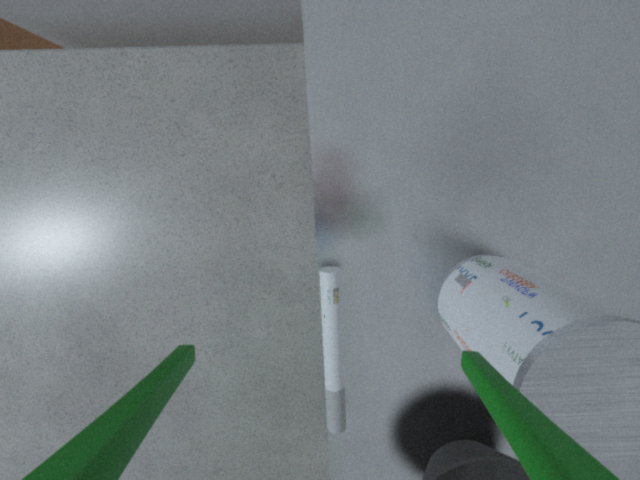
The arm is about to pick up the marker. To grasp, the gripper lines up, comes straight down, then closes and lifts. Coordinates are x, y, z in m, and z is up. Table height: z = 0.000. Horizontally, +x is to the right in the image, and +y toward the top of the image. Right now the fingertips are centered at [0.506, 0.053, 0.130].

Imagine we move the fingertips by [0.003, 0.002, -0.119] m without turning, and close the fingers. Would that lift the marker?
No

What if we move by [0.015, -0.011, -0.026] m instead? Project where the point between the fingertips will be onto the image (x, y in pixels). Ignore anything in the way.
[358, 345]

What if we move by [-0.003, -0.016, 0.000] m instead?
[318, 392]

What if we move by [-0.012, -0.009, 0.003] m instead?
[293, 381]

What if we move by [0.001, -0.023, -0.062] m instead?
[329, 329]
